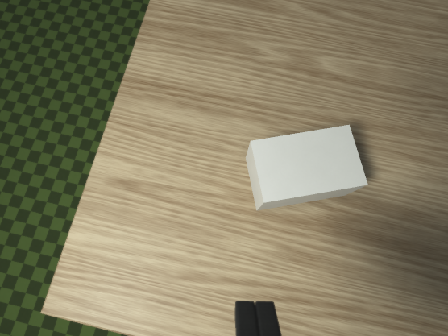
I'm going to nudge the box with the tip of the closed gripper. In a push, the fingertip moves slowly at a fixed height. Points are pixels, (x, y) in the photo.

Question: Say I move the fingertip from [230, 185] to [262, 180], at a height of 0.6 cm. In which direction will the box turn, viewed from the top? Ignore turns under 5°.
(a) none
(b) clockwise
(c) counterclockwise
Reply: a

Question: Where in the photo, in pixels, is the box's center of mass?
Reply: [300, 169]
